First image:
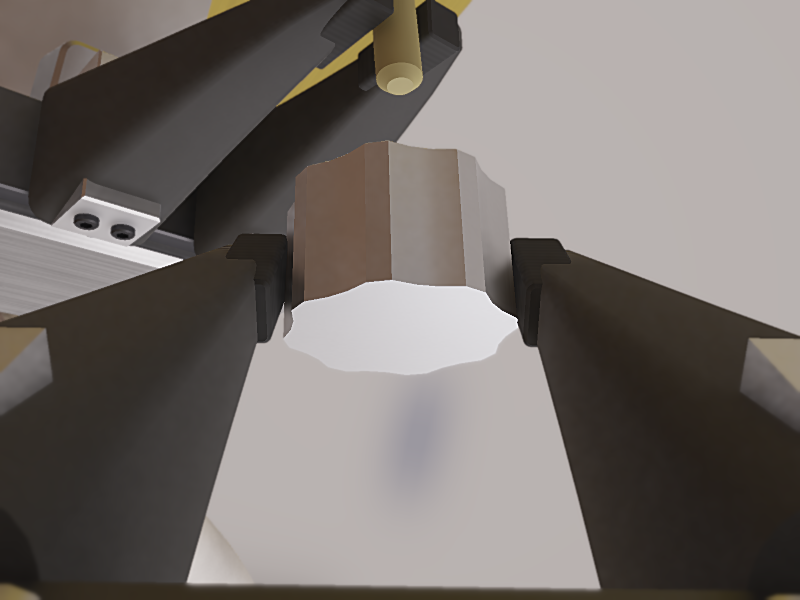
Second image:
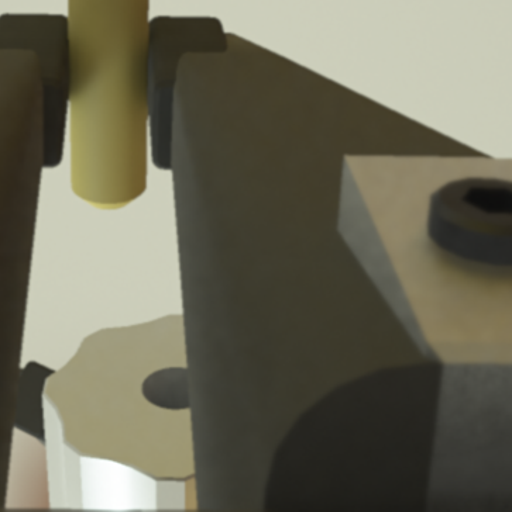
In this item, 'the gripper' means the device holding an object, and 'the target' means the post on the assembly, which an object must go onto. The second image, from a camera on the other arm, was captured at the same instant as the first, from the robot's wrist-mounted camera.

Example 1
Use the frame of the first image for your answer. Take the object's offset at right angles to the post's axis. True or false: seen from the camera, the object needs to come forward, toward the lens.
False
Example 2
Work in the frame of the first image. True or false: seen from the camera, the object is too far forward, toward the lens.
True
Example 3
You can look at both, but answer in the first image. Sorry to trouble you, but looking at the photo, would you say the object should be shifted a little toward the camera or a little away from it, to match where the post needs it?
away
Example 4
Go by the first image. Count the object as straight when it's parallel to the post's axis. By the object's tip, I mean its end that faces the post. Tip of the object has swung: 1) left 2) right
2
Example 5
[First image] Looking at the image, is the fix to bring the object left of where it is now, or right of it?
The fix is to bring it right.
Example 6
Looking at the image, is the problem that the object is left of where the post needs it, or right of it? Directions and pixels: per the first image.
It's left of it.
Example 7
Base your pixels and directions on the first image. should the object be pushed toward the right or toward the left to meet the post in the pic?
toward the right
